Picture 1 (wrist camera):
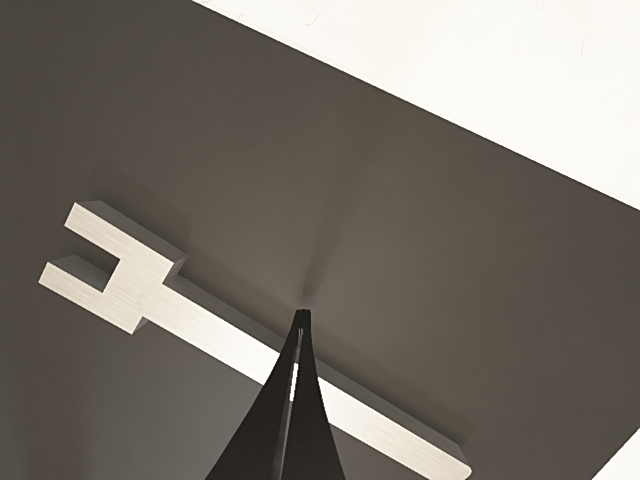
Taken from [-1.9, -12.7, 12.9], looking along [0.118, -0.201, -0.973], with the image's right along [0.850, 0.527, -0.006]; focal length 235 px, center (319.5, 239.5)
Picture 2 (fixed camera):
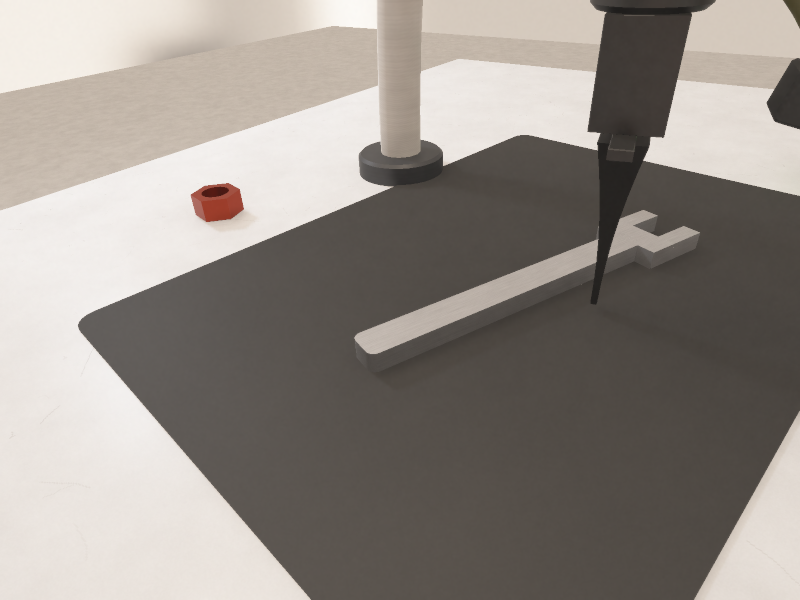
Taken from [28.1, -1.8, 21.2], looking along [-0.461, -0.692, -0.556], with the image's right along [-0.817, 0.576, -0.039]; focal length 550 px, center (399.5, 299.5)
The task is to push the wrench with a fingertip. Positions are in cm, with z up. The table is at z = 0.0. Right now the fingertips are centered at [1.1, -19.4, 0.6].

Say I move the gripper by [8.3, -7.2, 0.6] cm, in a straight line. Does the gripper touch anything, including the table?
Yes

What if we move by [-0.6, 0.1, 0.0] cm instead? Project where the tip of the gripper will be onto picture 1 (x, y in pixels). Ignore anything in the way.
[295, 306]

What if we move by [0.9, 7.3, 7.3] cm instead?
[486, 252]

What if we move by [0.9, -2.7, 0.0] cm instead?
[293, 352]

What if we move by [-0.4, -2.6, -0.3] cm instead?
[277, 338]
